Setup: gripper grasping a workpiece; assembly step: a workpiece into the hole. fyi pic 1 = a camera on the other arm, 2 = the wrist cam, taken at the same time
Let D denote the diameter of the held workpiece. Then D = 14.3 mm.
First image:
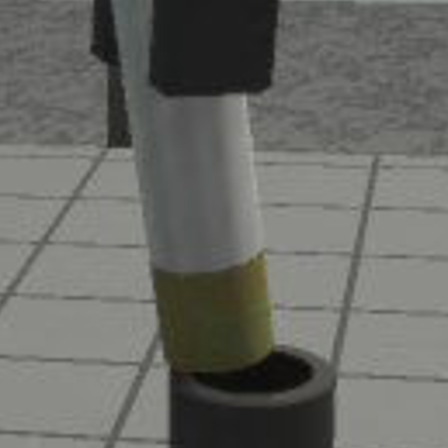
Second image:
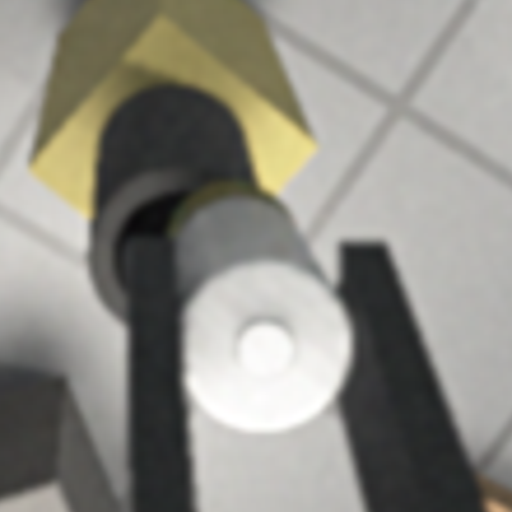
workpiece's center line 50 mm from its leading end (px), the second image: (264, 347)
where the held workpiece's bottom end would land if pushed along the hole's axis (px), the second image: (233, 241)
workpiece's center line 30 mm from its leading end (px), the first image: (190, 130)
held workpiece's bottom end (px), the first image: (218, 350)
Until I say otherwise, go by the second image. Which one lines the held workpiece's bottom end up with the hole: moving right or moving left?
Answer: left
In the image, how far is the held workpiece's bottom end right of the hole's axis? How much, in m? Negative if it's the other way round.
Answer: 0.0059
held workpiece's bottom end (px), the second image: (234, 244)
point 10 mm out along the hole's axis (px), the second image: (184, 286)
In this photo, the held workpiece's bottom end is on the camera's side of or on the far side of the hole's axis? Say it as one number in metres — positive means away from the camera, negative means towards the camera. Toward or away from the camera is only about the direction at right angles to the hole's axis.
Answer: -0.0010
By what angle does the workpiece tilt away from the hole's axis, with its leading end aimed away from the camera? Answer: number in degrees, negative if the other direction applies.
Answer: 8
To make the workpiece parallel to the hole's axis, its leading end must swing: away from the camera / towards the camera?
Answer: towards
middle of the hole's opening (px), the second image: (181, 257)
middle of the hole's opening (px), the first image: (251, 371)
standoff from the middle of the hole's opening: 0.0010 m
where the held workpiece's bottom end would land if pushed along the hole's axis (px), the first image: (218, 358)
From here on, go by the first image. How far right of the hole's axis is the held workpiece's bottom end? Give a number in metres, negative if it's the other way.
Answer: -0.0042
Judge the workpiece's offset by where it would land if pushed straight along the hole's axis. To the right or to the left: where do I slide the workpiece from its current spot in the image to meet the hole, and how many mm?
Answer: To the right, 4.2 mm
